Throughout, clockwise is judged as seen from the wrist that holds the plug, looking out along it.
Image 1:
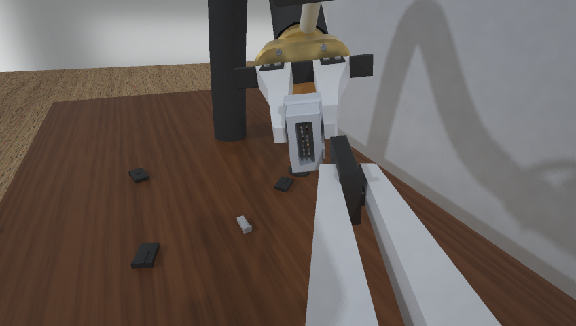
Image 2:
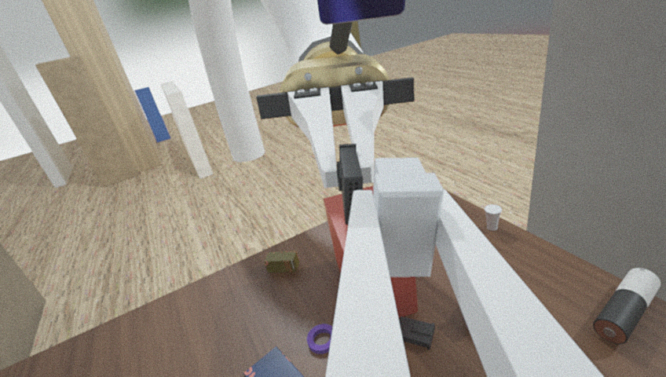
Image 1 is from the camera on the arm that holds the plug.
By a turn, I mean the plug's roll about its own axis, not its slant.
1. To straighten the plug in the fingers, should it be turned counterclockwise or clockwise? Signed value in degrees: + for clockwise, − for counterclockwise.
4
